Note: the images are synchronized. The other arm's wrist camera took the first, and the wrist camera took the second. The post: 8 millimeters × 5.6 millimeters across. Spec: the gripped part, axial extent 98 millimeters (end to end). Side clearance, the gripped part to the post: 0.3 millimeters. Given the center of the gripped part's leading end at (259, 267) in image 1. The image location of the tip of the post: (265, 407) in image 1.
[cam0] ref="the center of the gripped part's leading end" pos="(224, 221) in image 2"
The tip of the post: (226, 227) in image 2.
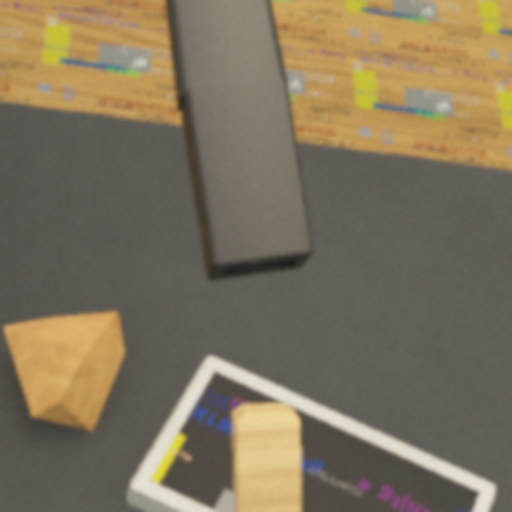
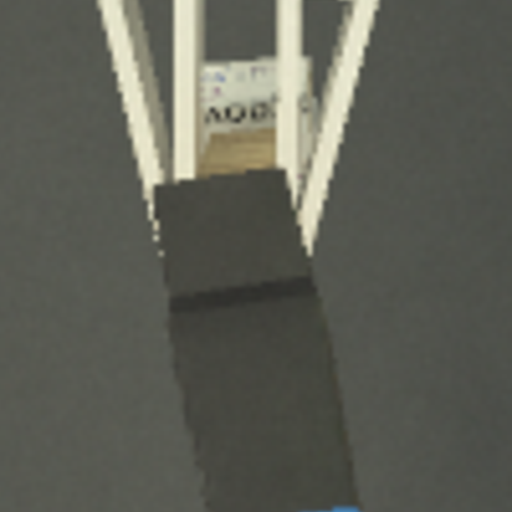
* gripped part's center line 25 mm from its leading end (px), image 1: (226, 60)
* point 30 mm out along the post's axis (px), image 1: (261, 164)
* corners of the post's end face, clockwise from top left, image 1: (242, 405), (285, 403), (289, 409), (244, 412)
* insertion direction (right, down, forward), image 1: [0.01, 0.94, 0.33]
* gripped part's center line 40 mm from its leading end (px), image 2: (275, 465)
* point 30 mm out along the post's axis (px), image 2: (212, 278)
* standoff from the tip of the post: 0.0184 m
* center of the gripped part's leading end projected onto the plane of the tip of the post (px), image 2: (231, 194)
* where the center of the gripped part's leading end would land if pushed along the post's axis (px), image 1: (262, 415)
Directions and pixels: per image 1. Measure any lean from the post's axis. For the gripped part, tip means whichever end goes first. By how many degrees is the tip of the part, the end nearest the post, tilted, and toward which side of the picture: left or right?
8.1° to the right
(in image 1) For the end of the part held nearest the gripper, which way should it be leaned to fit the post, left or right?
right
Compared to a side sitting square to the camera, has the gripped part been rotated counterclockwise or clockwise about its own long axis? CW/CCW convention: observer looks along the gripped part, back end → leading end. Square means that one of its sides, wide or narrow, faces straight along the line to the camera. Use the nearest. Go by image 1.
counterclockwise
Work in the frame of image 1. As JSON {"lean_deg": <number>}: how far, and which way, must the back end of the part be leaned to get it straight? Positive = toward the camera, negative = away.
{"lean_deg": 19.5}
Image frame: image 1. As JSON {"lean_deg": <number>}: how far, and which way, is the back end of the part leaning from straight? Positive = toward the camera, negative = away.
{"lean_deg": -19.5}
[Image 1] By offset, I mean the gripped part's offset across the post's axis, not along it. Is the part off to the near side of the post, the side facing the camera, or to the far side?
near
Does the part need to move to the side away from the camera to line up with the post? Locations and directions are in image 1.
Yes
